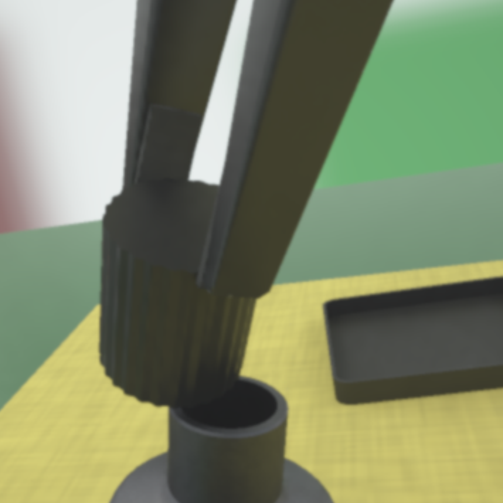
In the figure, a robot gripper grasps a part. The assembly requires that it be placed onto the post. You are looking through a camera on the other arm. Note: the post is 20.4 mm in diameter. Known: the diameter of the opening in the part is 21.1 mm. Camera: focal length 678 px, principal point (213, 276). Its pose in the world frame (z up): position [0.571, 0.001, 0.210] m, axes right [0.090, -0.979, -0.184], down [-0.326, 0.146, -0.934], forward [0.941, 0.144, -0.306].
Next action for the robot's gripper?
Swing the part's tail end 5.3° left and 17.9° away from the camera, pivoting on its leading end. Move the part 10.1 mm right and 9.2 mm toward the camera. Then slide it straight on.
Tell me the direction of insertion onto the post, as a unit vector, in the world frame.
[0.01, 0.22, -0.98]
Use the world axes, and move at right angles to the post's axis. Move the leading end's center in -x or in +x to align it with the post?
-x
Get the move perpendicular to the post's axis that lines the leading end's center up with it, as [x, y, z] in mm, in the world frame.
[-8.1, -10.6, -2.5]
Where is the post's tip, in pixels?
(228, 401)
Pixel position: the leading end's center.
(171, 353)
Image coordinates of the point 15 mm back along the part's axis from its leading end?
(179, 288)
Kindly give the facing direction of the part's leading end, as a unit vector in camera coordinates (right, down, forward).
[-0.12, 0.78, 0.61]
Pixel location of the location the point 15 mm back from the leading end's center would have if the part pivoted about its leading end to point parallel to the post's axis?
(172, 274)
